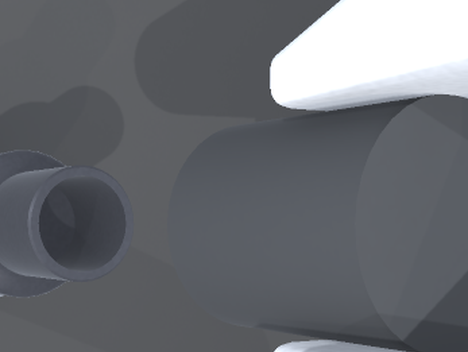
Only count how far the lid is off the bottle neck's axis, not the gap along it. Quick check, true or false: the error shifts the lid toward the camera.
False

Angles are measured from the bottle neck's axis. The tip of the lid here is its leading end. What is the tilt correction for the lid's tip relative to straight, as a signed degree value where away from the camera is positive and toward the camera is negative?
+2°

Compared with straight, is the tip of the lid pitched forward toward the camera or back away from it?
The tip is pitched forward toward the camera.
